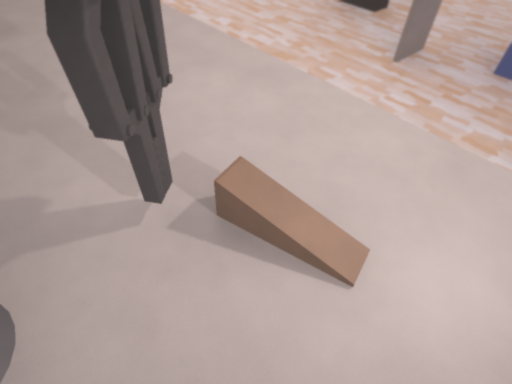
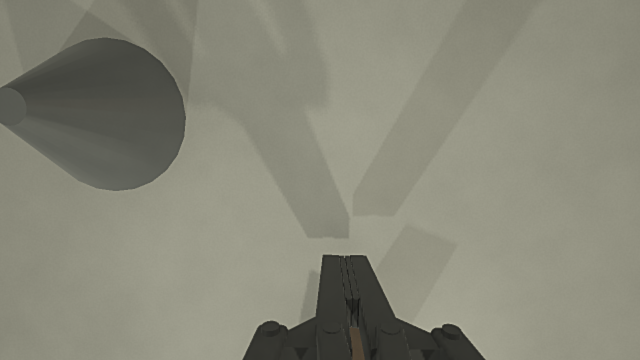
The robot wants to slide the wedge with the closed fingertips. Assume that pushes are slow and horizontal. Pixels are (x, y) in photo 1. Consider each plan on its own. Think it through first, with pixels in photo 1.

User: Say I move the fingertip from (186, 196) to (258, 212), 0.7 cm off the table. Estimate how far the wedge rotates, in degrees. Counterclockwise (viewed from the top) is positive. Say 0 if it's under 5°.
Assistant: Center of mass: (273, 213)
The line of the push goes through the center of mass.
That leaves almost no lever to turn it.
Answer: 0

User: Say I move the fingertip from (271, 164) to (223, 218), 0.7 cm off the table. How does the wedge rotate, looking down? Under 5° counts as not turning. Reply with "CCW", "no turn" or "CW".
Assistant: Center of mass: (273, 213)
Looking along the push, its line passes 2.3 cm right of the center of mass.
Pushing on the right turns it counterclockwise.
Answer: CCW

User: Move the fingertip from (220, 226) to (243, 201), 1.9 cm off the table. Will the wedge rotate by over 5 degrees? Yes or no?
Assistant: Center of mass: (273, 213)
Looking along the push, its line passes 1.5 cm left of the center of mass.
Pushing on the left turns it clockwise.
Answer: Yes
